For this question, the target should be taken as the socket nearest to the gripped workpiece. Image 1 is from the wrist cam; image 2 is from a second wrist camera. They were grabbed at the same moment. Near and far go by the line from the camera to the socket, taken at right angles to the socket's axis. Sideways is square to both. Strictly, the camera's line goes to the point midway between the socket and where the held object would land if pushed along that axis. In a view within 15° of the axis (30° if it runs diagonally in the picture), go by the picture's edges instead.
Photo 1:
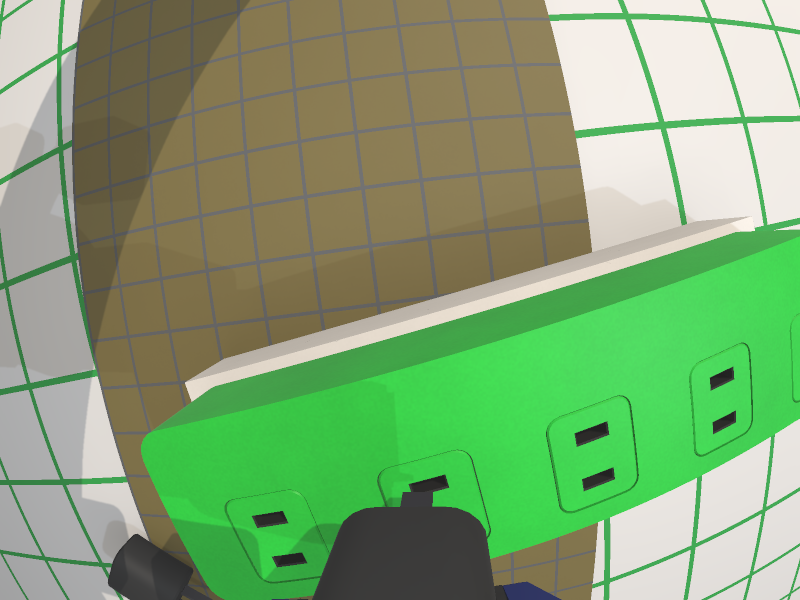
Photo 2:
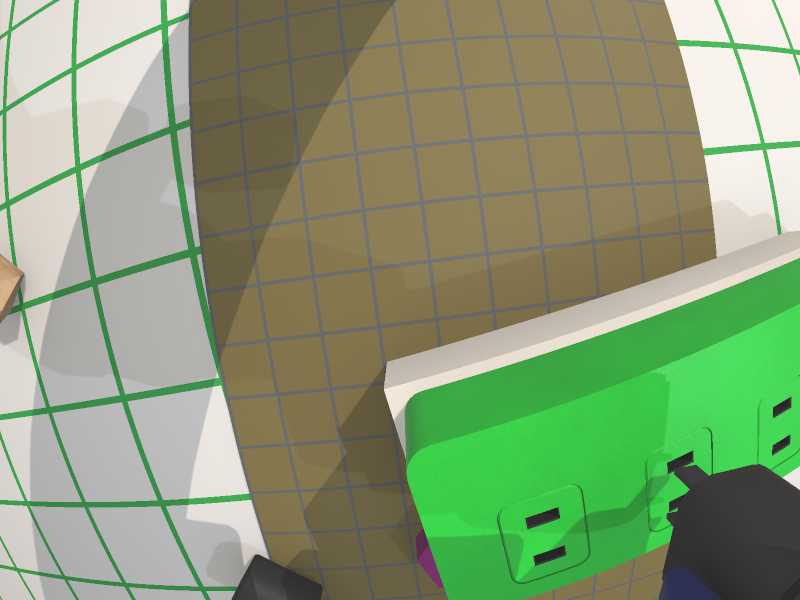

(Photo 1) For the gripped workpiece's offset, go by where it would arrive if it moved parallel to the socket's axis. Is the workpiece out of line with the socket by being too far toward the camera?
Yes
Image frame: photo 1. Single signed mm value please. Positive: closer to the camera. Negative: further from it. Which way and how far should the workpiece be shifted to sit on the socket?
-1.3
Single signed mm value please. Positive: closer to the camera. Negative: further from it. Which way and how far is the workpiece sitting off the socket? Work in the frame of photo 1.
1.3
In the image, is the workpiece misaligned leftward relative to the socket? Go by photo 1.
Yes
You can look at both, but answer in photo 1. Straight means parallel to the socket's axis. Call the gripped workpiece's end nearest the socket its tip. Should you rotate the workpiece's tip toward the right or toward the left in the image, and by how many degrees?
Toward the left, 5°
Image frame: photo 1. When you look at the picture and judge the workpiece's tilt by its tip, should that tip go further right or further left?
The tip should go further left.
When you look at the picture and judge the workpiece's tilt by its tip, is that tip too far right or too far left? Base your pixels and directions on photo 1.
The tip is too far right.
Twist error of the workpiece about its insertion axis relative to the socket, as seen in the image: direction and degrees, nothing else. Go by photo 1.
clockwise 13°
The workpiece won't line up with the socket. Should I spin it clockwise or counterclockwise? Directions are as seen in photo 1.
Spin it 13° counterclockwise.
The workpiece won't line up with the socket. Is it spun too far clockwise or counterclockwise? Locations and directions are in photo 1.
It's spun 13° too far clockwise.
